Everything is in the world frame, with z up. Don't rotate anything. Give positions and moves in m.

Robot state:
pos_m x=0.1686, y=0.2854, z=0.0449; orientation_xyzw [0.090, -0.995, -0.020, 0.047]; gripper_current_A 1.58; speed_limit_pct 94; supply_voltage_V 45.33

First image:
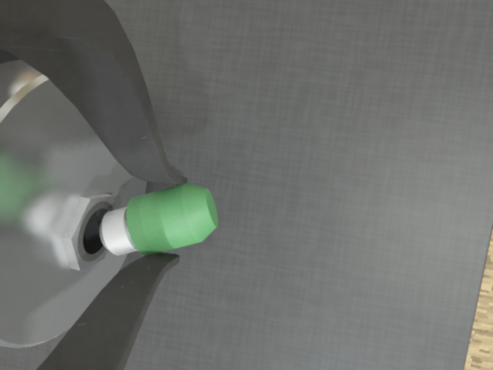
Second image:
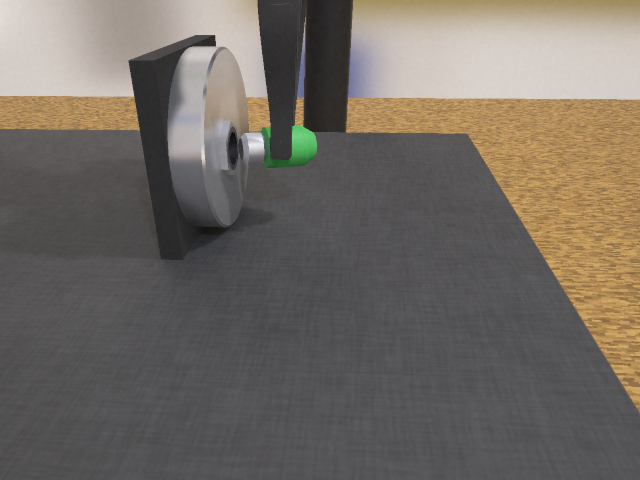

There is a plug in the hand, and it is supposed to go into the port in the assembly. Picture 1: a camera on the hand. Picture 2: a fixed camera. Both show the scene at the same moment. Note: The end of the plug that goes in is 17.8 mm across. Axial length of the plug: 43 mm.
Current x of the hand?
0.1686
